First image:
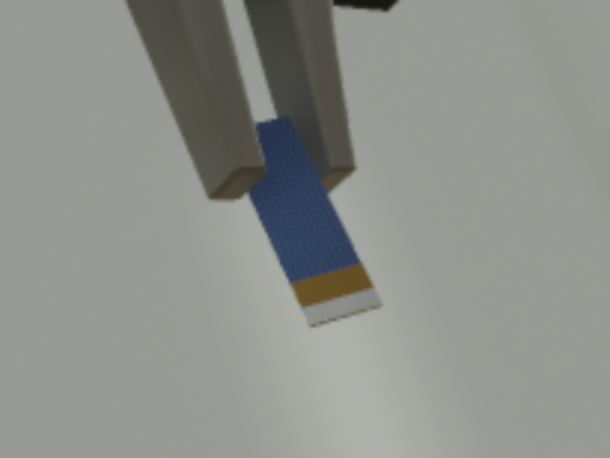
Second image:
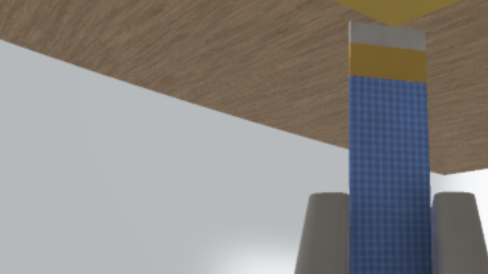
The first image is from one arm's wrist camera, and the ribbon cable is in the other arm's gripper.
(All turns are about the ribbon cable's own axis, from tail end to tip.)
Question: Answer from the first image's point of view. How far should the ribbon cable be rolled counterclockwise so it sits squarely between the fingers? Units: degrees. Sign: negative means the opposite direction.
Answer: -20
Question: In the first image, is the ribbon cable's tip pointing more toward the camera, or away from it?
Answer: Toward
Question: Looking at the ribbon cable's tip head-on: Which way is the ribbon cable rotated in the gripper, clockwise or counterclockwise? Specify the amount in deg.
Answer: 20° counterclockwise
